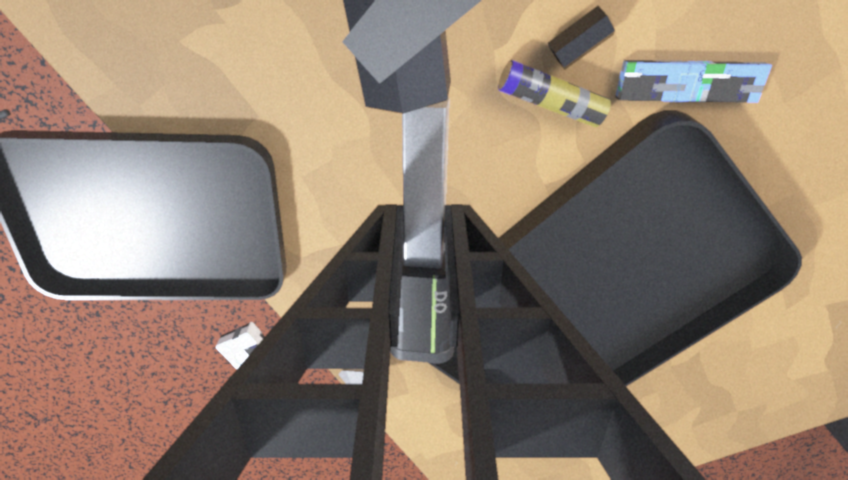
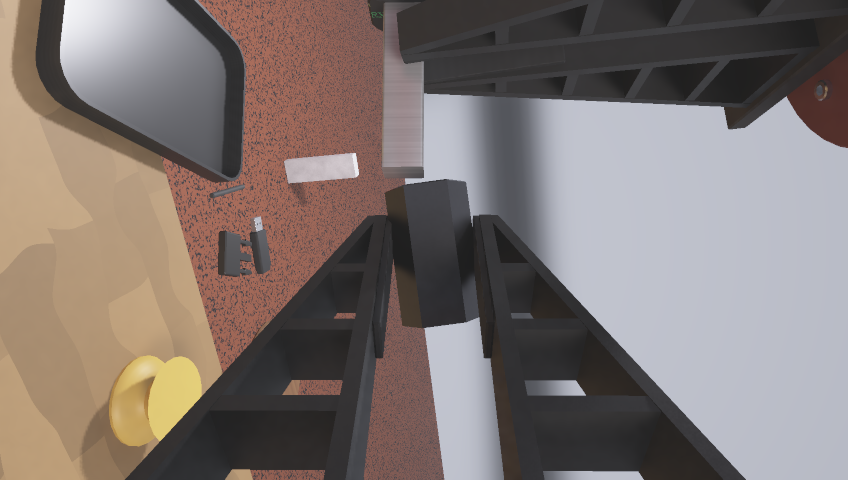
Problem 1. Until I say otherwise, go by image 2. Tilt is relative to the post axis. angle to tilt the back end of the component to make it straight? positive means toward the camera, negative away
+7°
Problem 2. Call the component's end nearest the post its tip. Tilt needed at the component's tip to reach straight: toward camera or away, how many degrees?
Away, 7°
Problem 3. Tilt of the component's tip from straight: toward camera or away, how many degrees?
Toward, 7°
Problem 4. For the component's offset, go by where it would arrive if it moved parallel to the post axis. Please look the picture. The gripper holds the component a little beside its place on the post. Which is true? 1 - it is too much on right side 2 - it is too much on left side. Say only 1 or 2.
1
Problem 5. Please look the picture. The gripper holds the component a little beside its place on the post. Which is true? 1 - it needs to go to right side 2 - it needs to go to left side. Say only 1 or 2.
2
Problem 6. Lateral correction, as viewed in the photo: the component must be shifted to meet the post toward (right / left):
Left
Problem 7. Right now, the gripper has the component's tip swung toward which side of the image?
Left
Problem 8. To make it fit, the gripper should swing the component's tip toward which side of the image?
Right
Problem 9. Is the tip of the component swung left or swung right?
It's swung left.
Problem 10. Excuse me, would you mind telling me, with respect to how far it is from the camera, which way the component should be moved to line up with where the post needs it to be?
Nearer the camera
